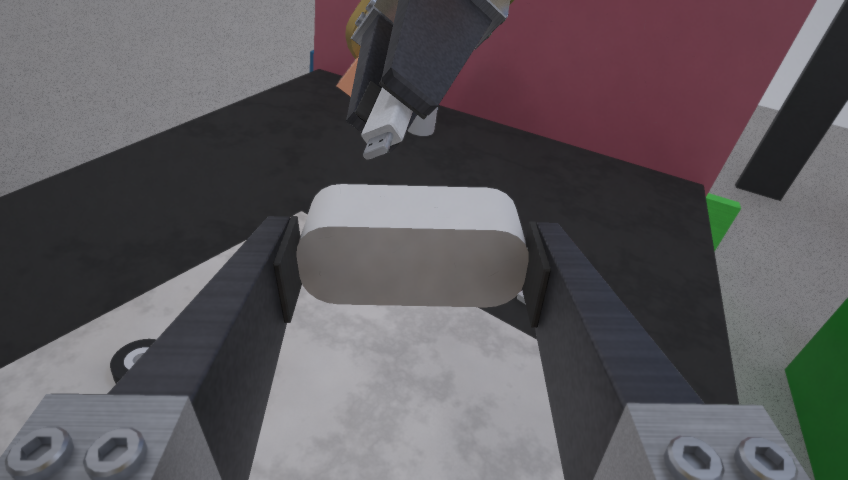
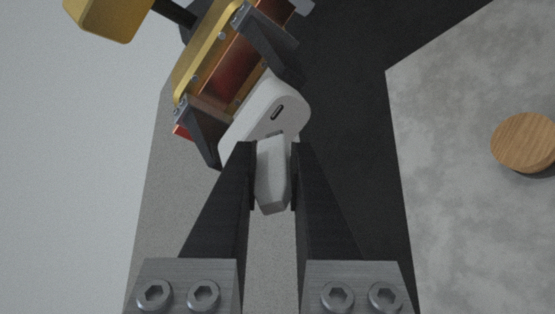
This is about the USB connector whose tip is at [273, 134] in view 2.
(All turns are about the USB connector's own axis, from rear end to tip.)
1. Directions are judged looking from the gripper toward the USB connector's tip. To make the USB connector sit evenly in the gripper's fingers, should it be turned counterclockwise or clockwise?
Clockwise

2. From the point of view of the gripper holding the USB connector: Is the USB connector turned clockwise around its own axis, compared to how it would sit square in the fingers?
No
